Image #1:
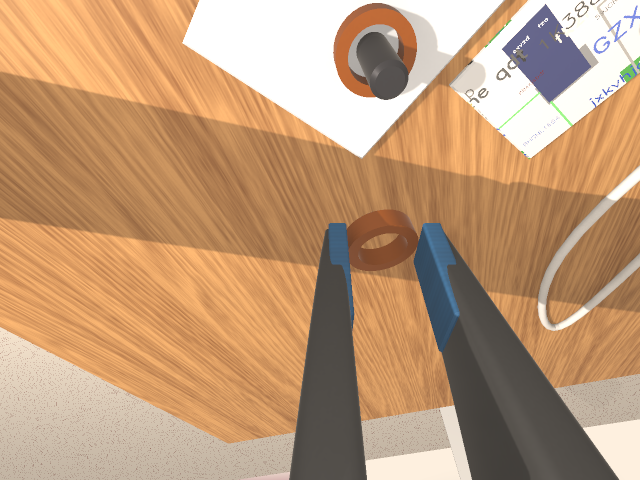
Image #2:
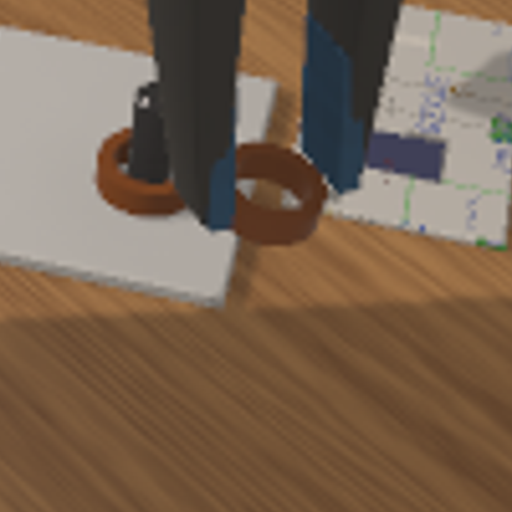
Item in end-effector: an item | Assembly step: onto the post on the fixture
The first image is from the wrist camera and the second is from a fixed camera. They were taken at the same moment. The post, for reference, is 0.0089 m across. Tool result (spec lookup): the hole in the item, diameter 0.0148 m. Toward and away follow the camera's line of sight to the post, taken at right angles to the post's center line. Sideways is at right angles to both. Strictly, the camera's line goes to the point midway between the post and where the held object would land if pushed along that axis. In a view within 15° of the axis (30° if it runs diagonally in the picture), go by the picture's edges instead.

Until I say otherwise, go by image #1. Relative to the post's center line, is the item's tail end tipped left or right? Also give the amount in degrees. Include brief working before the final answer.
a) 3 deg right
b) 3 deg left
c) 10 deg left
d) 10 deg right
Leading end at x=377, y=233
10 mm back along its center line: x=386, y=259
If it were straight, that would be at x=383, y=258
The difference has a component of 1.9 px right
At about 3.54 px/mm, that's 1.9 / 3.54 = 0.5 mm
Its tail end leans asin(0.5 / 10) = 3° that way, so its leading end points left
Final answer: a
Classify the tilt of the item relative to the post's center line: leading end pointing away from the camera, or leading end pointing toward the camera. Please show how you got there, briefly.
Leading end at x=377, y=233
10 mm back along its center line: x=386, y=259
If it were straight, that would be at x=383, y=258
The difference has a component of 2.7 px away from the camera
At about 2.26 px/mm, that's 2.7 / 2.26 = 1.2 mm
Its tail end leans asin(1.2 / 10) = 7° that way, so its leading end points toward the camera
Final answer: Toward
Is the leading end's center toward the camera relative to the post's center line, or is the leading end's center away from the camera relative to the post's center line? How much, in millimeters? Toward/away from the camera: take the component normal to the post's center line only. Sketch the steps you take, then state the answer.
Image #1: leading end at x=377, y=233, post at x=390, y=82
Image #2: leading end at x=263, y=206, post at x=158, y=92
Let g be the gap along the axis, d the offset away from image #1's camera, and s the offset to the right in image #1
s ≈ -15.7 mm
In image #1 it looks 34.5 mm out along the axis: 0.42 g + 0.89 d + 0.2 s = 34.5
In image #2 it looks -18.5 mm out along the axis: 0.79 g - 0.37 d + 0.49 s = -18.5
Solving: g = 5.0 mm, d = 39.9 mm
Final answer: 39.9 mm away
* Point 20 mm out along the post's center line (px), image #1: x=413, y=123
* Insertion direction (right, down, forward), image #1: [-0.07, -0.71, 0.70]
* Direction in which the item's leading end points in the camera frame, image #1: [-0.16, -0.76, 0.63]
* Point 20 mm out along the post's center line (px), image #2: x=167, y=11
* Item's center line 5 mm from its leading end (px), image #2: x=269, y=186
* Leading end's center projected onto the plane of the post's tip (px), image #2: x=260, y=227
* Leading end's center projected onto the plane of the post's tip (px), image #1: x=374, y=222
